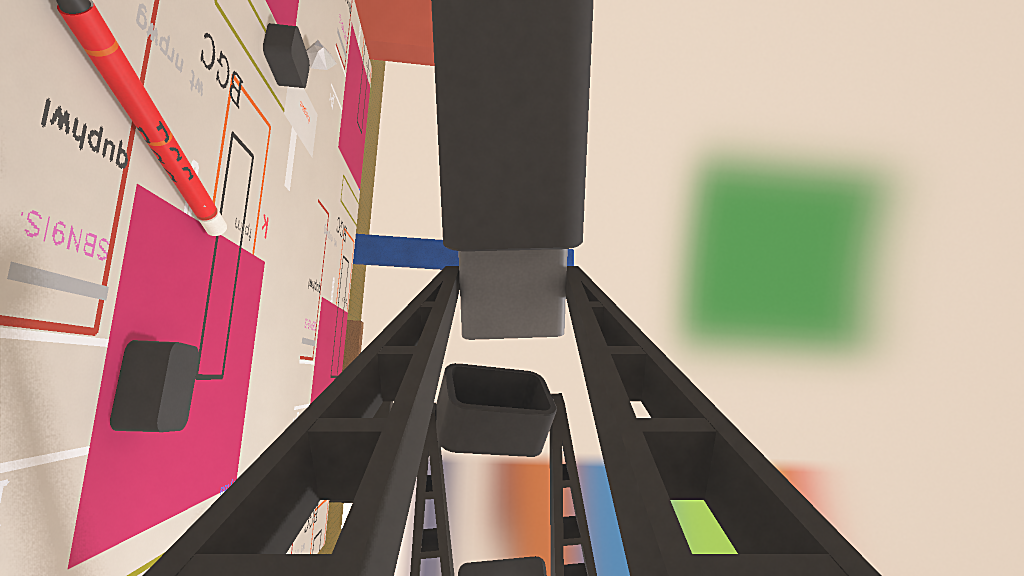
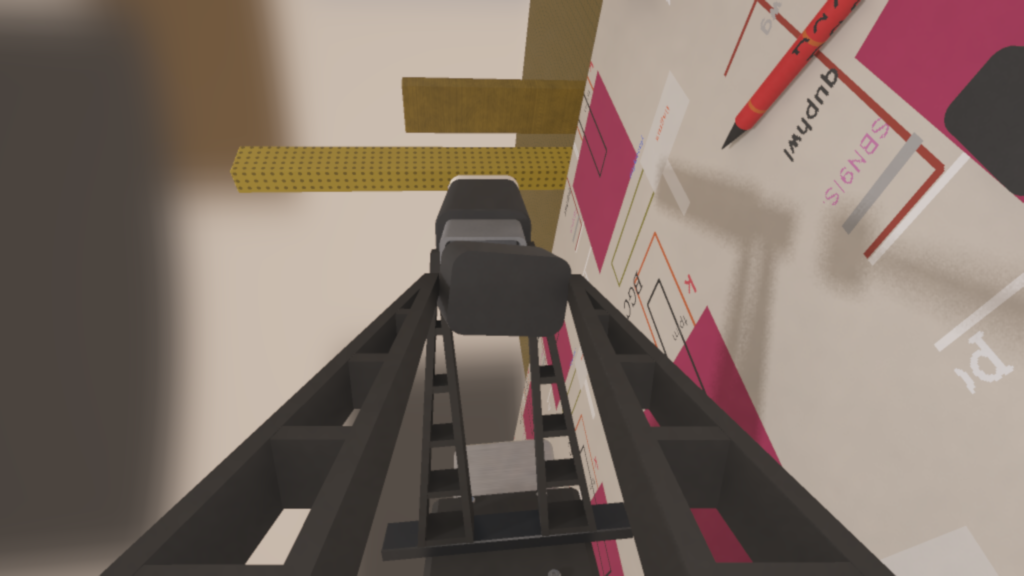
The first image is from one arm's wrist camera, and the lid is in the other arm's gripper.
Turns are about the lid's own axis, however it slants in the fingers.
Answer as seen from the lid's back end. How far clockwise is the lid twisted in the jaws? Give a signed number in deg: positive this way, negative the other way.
7
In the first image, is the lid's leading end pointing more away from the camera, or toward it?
Toward
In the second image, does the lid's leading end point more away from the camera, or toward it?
Away
